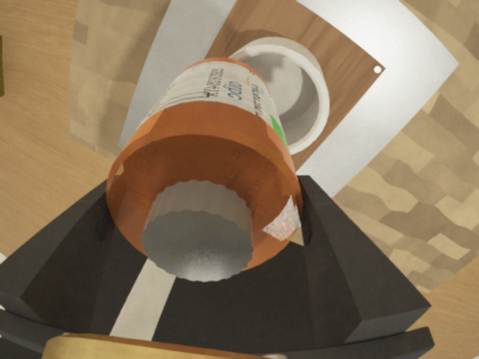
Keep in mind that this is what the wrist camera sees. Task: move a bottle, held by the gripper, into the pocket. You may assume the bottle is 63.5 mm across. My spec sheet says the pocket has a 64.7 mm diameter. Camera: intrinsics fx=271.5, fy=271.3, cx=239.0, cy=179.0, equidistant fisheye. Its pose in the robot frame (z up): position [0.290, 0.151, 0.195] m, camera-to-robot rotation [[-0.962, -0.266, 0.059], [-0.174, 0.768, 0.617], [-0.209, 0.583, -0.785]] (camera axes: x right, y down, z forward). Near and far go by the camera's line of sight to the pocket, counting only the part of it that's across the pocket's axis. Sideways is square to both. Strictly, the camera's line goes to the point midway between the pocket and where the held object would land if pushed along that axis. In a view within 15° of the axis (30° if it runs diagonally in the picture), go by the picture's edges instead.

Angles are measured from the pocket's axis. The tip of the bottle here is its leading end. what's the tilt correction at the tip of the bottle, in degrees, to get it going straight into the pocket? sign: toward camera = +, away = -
+5.8°

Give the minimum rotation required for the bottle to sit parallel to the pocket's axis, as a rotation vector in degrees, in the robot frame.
[-3, 12, 0]

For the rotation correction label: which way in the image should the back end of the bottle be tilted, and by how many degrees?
Left, 10.6°

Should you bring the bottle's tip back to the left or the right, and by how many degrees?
The right, 10.6°

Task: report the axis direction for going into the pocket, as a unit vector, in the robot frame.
[0.00, 0.00, -1.00]

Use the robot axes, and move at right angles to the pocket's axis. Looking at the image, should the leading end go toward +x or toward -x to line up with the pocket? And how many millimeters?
27.2 mm -x

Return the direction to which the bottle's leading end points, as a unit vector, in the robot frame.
[0.20, 0.05, -0.98]

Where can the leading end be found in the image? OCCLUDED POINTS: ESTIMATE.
(219, 108)

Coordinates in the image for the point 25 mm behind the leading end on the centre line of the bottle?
(216, 125)

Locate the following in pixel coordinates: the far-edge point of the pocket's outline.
(244, 143)

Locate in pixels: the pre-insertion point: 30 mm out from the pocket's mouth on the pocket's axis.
(260, 125)

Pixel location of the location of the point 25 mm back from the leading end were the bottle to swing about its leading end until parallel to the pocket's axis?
(206, 125)

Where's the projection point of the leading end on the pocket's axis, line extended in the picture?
(265, 112)

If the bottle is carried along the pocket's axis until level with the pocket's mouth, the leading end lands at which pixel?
(224, 101)
